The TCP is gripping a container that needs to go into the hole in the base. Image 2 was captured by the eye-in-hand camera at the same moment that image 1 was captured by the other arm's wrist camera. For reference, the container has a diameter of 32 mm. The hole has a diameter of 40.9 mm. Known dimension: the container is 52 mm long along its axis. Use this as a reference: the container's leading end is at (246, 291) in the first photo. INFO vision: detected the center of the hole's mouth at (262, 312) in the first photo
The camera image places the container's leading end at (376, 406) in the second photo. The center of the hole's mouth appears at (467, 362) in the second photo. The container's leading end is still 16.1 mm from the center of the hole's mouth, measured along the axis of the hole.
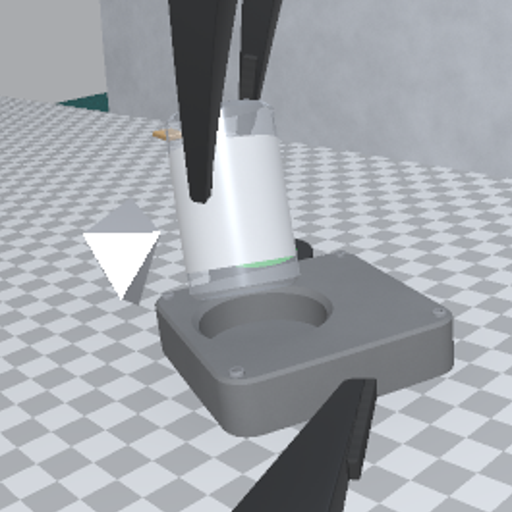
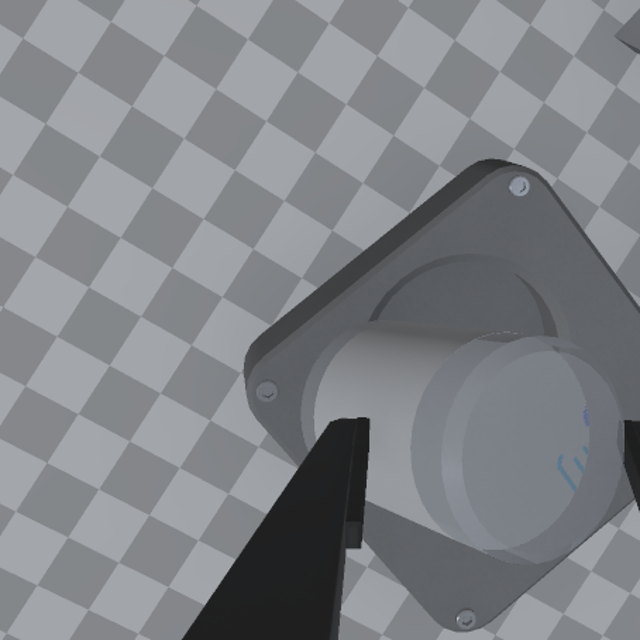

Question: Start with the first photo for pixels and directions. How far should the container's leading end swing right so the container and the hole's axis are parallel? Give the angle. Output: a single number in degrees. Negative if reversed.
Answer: -3
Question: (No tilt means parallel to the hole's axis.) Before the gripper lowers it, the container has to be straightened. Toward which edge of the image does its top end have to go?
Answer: Right
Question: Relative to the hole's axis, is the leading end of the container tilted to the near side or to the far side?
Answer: near side
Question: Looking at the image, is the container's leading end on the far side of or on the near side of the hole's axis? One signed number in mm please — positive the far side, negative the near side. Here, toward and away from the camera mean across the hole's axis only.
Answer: -21.0
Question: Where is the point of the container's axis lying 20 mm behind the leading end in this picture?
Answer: (234, 222)
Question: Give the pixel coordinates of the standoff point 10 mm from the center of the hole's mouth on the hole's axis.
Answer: (258, 282)
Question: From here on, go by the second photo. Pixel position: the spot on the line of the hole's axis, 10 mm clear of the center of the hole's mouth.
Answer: (479, 376)
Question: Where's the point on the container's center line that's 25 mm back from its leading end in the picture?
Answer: (446, 424)
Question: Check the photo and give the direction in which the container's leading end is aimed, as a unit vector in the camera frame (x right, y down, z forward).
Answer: [-0.49, 0.04, 0.87]
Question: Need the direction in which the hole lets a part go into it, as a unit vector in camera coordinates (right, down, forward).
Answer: [-0.20, -0.14, 0.97]
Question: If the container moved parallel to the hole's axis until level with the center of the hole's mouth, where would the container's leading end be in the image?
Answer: (364, 380)
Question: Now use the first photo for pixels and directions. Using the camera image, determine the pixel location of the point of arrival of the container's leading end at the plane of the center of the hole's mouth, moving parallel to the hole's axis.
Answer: (252, 342)
